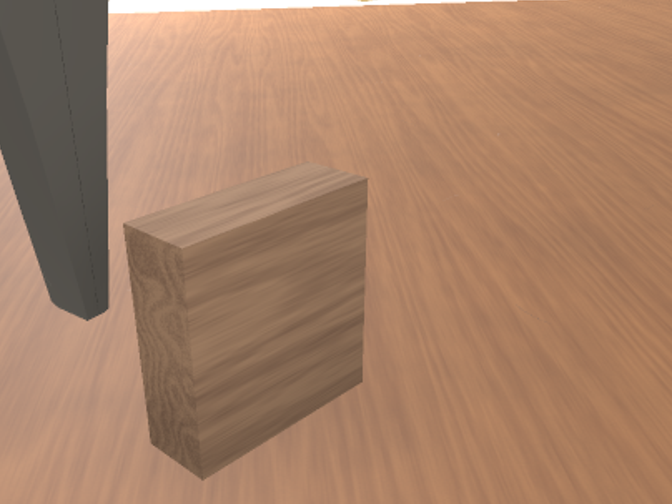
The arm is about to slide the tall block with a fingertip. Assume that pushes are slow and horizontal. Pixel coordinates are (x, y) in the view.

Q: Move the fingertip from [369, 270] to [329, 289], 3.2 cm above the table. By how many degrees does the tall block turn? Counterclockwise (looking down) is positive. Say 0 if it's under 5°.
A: 0
